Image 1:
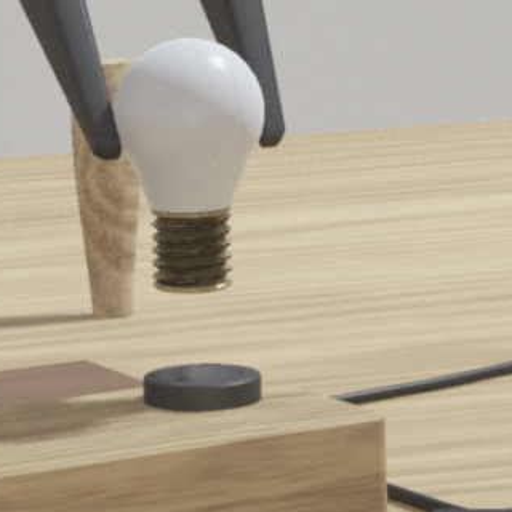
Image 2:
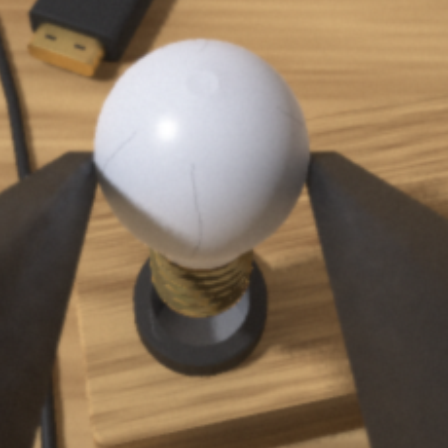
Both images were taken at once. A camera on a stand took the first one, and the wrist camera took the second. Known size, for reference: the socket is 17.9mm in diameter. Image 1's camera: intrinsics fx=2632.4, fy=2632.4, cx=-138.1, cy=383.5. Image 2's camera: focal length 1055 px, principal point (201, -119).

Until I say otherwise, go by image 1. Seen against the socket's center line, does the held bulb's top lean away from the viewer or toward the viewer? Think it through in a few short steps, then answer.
If it were straight, the held bulb would be seen about 81° from end-on
It's seen about 79° from end-on
Its top leans 81 - 79 = 2° toward the viewer, so its lower end points away from the viewer
So: Toward

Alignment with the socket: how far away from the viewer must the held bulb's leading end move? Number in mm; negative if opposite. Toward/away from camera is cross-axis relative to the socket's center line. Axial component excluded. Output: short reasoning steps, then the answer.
Image 1: lower end at (192, 286), socket at (201, 374)
Image 2: lower end at (201, 270), socket at (200, 295)
Let g be the gap along the axis, d the offset away from image 1's camera, and s the offset to the right in image 1
s ≈ -1.4 mm
In image 1 it looks 18.3 mm out along the axis: 0.98 g + 0.19 d = 18.3
In image 2 it looks 3.9 mm out along the axis: 0.41 g - 0.87 d + 0.28 s = 3.9
Solving: g = 18.0 mm, d = 3.5 mm
So: -3.5
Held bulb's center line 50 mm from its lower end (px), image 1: (186, 45)
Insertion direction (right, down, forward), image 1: [0.06, 0.98, 0.19]
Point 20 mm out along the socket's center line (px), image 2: (200, 243)
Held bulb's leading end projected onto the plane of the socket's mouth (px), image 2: (201, 316)
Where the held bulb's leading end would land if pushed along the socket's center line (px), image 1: (195, 371)

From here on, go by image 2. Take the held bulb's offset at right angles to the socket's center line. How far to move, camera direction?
3.8 mm away from the camera.
